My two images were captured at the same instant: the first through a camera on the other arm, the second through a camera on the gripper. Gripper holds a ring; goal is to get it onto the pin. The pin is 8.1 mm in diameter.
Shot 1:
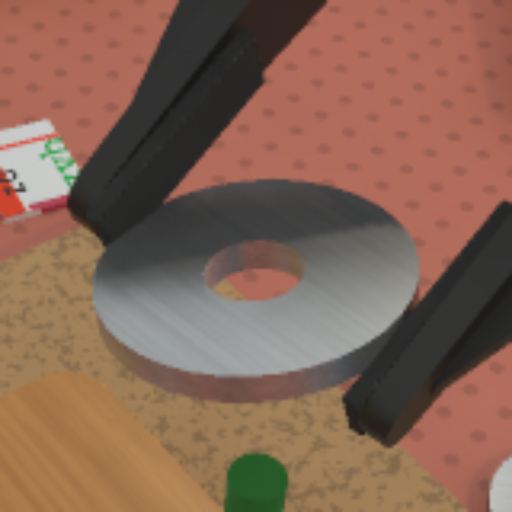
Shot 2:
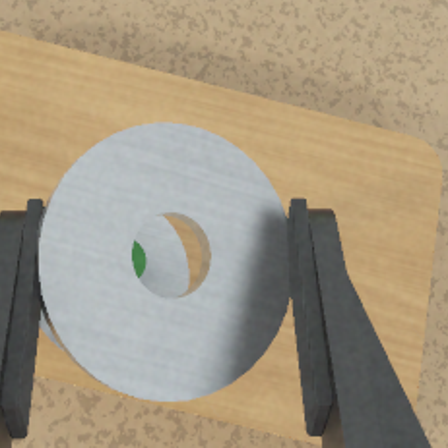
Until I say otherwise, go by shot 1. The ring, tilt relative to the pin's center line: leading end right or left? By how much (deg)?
right, 9°

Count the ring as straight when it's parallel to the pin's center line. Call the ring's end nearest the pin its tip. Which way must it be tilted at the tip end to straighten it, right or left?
left

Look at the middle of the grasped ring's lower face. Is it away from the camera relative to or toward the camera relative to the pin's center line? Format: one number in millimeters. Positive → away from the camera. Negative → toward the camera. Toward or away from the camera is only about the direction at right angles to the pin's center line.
3.2

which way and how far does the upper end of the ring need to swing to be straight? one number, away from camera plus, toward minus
-6°

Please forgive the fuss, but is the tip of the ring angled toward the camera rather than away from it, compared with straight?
Yes
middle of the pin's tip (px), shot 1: (257, 476)
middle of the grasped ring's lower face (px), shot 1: (257, 298)
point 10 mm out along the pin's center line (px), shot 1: (264, 427)
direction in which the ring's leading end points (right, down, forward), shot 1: [0.09, 0.71, 0.69]
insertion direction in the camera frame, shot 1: [-0.06, 0.62, 0.78]
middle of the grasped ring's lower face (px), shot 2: (163, 256)
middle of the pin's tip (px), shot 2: (123, 261)
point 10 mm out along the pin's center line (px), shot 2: (127, 257)
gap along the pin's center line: 28.9 mm
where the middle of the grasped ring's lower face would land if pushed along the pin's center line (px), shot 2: (146, 268)
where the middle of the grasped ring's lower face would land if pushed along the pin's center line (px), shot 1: (238, 455)

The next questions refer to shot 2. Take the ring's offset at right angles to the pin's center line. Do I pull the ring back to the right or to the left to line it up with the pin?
left
